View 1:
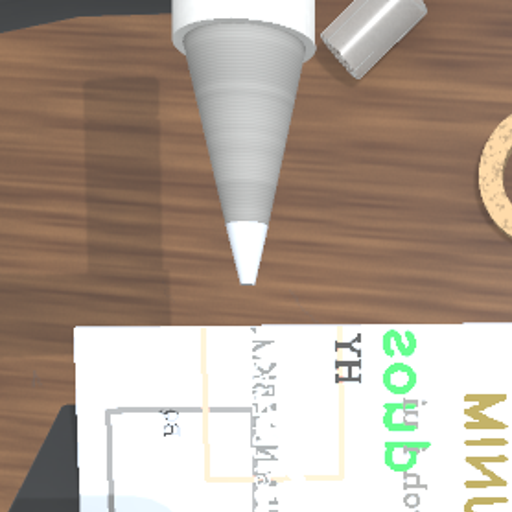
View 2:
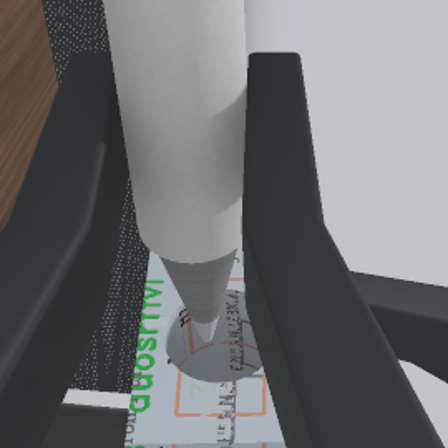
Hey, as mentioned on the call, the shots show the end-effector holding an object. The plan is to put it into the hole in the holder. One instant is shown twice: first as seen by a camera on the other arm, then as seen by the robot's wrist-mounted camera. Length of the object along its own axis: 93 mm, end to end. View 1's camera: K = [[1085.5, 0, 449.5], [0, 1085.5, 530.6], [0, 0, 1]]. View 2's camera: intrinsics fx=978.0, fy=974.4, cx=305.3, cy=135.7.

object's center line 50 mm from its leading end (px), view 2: [181, 79]
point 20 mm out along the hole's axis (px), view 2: [214, 251]
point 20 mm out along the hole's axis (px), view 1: [292, 156]
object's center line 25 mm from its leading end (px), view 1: [244, 54]
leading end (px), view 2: [207, 338]
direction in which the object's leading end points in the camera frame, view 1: [0.00, 1.00, 0.07]
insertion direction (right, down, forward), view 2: [-0.01, 0.75, 0.67]
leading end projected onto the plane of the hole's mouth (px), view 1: [249, 343]

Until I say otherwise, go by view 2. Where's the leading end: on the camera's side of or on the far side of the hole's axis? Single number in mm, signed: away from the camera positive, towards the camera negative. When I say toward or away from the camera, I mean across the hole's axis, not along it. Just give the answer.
-5.3

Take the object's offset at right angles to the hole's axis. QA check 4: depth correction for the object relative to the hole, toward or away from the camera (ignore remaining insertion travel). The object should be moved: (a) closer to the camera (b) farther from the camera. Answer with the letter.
b
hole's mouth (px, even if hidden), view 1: [296, 341]
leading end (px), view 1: [247, 284]

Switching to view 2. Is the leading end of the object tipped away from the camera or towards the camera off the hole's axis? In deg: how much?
towards, 0.7 degrees

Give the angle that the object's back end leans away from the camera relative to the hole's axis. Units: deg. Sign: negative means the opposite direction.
0.7
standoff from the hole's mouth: 6.4 mm
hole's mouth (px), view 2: [221, 333]
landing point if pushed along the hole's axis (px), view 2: [209, 362]

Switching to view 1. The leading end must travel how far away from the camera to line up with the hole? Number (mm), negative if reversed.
-2.4

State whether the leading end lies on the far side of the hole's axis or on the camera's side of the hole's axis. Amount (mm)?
far side, 2.4 mm
